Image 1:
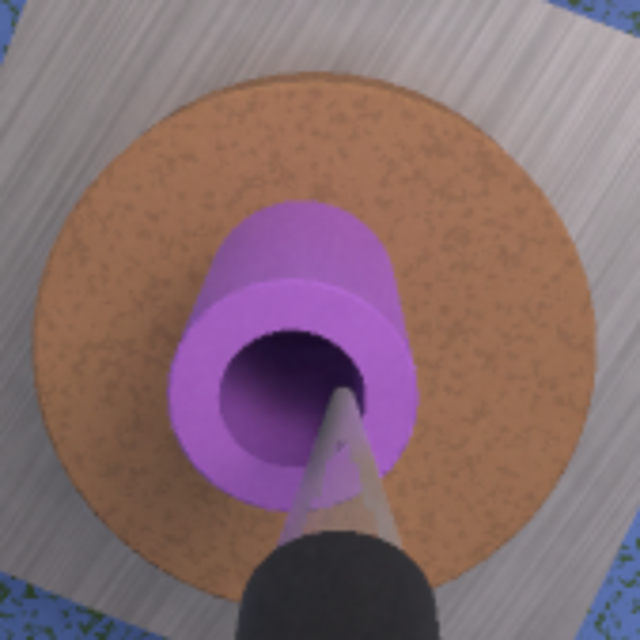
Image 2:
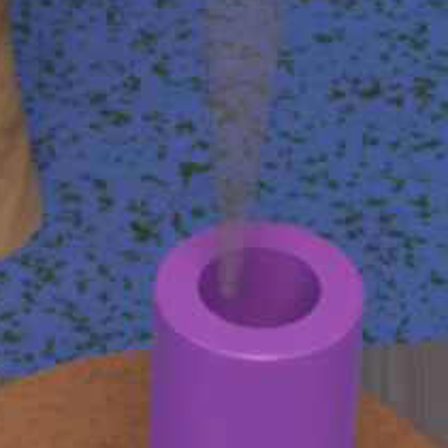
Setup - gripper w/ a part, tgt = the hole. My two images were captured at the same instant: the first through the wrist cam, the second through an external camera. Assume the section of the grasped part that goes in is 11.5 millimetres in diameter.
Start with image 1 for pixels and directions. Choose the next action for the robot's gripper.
Shift the part 5.3 mm to the left. Then slide it straight in.
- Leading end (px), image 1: x=343, y=397
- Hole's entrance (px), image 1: x=292, y=399
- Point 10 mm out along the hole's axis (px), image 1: x=289, y=427
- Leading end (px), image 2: x=228, y=290
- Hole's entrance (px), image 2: x=259, y=287
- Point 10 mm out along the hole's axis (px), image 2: x=263, y=227
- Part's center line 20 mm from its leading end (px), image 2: x=235, y=165
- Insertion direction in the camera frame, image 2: [-0.01, 0.77, 0.64]
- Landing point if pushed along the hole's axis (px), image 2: x=227, y=305
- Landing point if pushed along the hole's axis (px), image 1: x=342, y=391
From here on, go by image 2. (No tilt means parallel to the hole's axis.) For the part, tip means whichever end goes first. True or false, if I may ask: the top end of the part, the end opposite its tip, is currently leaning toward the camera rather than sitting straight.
False
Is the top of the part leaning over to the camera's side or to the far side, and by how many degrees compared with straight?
To the far side, 1.5 degrees.
